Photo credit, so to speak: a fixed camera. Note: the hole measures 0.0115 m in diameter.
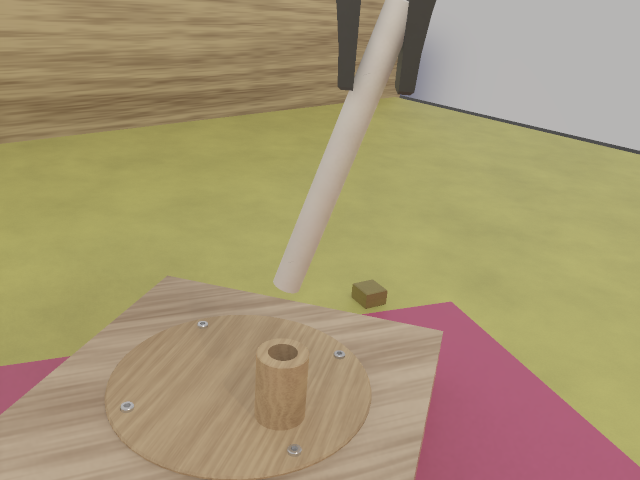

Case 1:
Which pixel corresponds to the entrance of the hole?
[282, 352]
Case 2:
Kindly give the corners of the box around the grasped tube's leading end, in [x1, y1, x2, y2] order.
[273, 277, 299, 293]
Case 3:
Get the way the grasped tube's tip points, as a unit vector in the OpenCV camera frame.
[-0.36, 0.85, 0.39]
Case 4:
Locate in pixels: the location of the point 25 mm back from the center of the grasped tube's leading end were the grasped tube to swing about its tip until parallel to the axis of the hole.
[289, 220]
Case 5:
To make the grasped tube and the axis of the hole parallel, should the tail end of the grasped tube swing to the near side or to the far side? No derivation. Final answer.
far side
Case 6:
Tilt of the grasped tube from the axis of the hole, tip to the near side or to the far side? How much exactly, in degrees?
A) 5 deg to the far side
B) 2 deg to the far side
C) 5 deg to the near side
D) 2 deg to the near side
B
